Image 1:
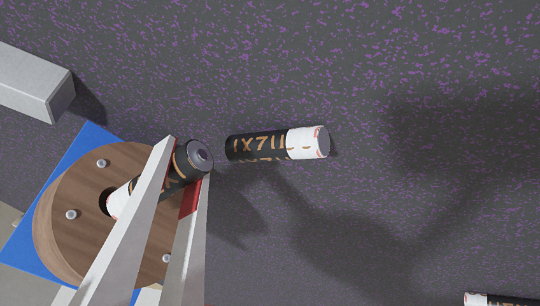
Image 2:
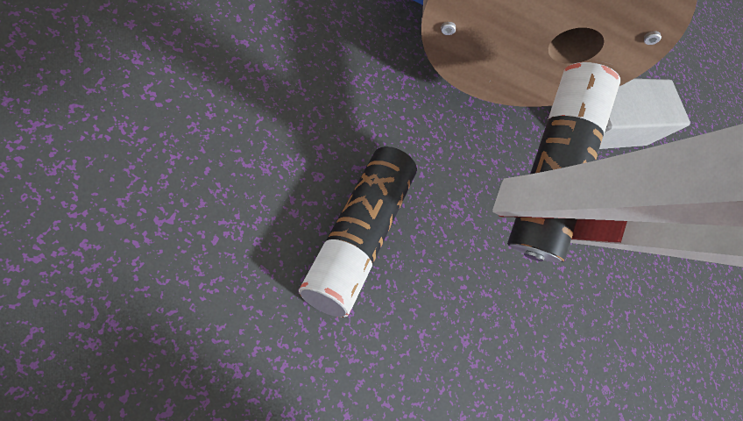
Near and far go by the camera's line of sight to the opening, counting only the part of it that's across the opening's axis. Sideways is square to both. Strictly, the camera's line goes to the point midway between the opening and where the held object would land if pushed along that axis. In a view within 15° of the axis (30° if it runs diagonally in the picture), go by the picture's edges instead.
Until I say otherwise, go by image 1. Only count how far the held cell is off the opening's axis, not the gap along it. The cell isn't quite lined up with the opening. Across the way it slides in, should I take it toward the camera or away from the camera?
away
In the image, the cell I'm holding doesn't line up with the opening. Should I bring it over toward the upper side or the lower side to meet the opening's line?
upper
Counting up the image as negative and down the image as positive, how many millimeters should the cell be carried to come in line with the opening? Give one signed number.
-3.3 mm
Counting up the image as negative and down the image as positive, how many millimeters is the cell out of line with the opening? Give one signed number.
+3.3 mm
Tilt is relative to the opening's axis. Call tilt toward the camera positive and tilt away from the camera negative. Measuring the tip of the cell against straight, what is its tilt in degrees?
+20°
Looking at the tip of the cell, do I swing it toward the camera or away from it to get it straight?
Away
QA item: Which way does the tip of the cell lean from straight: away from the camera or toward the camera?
The tip leans 20° toward the camera.
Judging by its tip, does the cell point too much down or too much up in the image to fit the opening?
down
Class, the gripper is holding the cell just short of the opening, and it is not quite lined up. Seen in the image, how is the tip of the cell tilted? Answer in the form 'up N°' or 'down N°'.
down 7°
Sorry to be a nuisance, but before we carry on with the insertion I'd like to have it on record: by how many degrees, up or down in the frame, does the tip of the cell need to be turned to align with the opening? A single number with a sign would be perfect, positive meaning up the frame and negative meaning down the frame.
+7°
